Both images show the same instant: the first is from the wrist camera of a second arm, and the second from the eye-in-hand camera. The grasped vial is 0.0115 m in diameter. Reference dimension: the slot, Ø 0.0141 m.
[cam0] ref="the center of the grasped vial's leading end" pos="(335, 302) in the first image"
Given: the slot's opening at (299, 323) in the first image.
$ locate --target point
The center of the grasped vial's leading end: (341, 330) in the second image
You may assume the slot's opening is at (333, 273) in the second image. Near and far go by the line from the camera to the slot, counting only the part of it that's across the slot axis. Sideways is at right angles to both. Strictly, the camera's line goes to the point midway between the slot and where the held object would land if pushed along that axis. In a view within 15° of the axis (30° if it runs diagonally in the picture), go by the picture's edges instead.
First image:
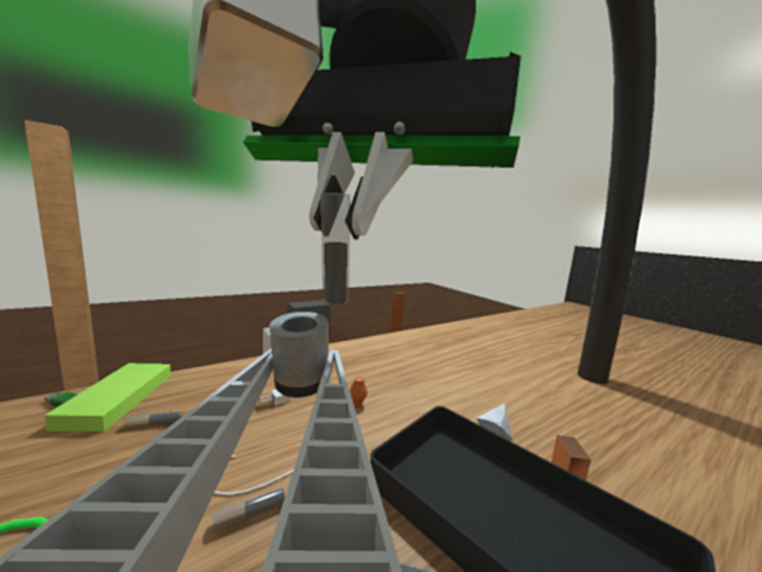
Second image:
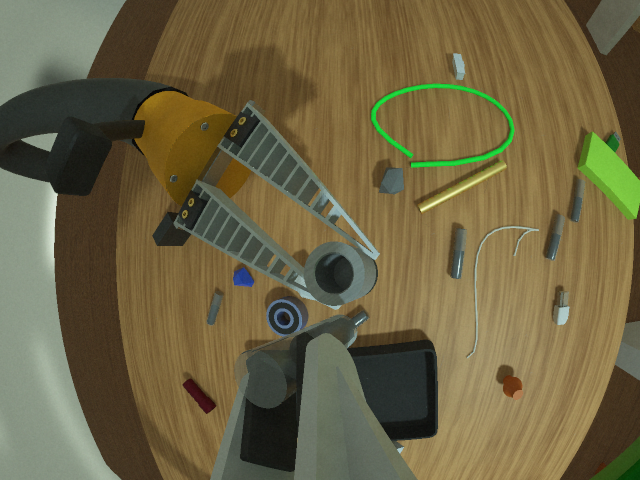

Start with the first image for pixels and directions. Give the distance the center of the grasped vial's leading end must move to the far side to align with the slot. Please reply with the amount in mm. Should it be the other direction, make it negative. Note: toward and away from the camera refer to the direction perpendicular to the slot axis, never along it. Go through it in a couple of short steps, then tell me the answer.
The first image: tip at (335, 302), slot at (299, 323)
The second image: tip at (341, 330), slot at (333, 273)
Let g be the gap along the axis, d the offset away from the first image's camera, and s the offset to the right in the first image
s ≈ 15.1 mm
In the first image it looks 8.1 mm out along the axis: 0.9 g + 0.43 d - 0.03 s = 8.1
In the second image it looks -2.5 mm out along the axis: 0.33 g - 0.83 d + 0.44 s = -2.5
Solving: g = 3.6 mm, d = 12.4 mm
Answer: -12.4
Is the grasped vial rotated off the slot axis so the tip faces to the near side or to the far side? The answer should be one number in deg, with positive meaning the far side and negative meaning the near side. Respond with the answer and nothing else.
1
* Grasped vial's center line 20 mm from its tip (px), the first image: (335, 258)
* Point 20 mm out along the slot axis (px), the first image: (297, 275)
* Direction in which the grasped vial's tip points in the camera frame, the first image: [-0.05, 0.94, 0.33]
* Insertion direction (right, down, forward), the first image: [-0.04, 0.95, 0.32]
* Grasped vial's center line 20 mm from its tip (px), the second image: (317, 346)
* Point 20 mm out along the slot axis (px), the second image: (308, 274)
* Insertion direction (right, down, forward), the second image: [0.38, 0.11, 0.92]
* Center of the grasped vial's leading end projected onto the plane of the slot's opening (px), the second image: (344, 328)
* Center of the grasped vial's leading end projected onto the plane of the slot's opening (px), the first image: (335, 309)
